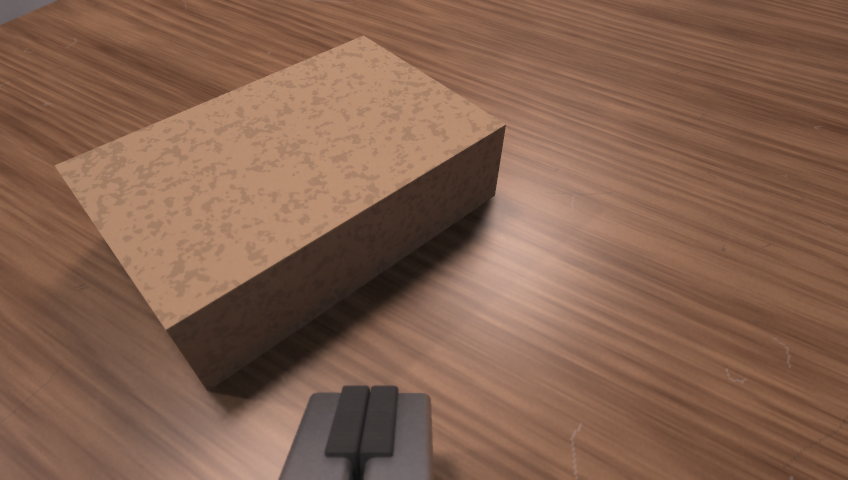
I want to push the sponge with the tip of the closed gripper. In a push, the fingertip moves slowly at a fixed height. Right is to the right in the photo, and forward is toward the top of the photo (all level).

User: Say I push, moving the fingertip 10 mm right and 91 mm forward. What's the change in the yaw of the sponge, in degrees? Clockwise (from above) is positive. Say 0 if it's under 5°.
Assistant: -26

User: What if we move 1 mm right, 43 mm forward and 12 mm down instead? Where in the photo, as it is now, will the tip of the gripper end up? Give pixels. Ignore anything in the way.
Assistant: (388, 290)
